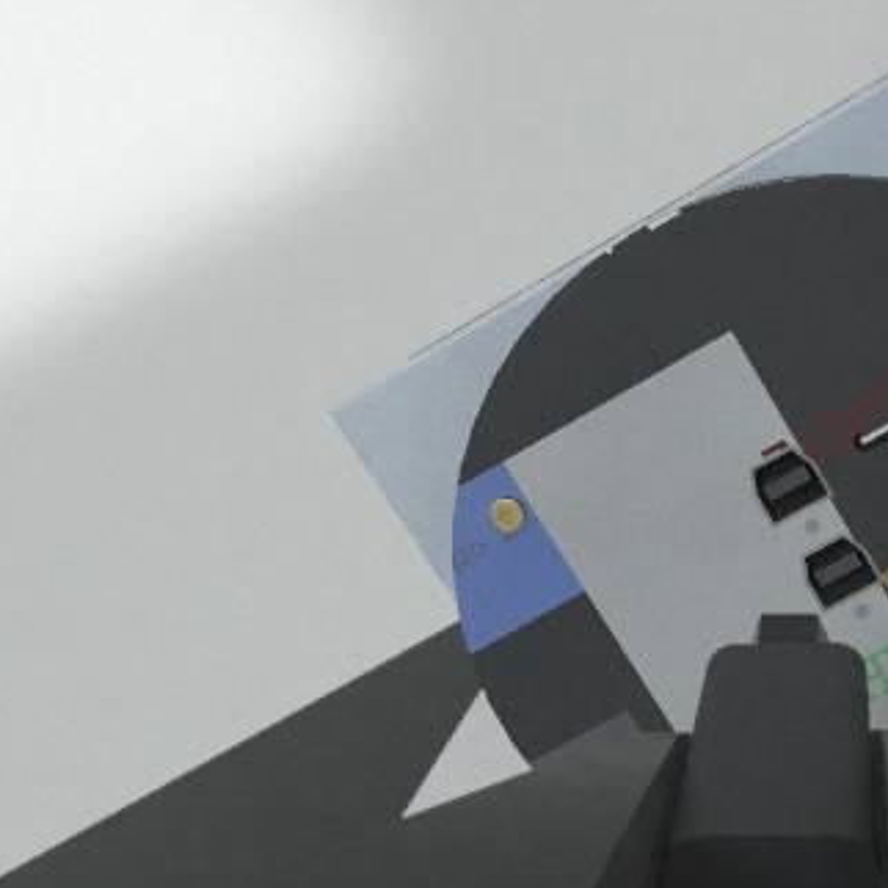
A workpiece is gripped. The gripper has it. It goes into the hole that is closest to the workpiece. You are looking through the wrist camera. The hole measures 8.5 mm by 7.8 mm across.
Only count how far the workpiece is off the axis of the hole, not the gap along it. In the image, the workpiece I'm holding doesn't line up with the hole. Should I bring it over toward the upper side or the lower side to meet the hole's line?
upper

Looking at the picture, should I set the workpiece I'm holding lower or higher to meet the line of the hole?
higher

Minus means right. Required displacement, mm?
1.8 mm

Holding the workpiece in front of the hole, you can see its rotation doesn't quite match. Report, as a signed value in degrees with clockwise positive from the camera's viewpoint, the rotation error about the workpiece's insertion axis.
+29 degrees

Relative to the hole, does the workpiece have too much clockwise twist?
Yes.
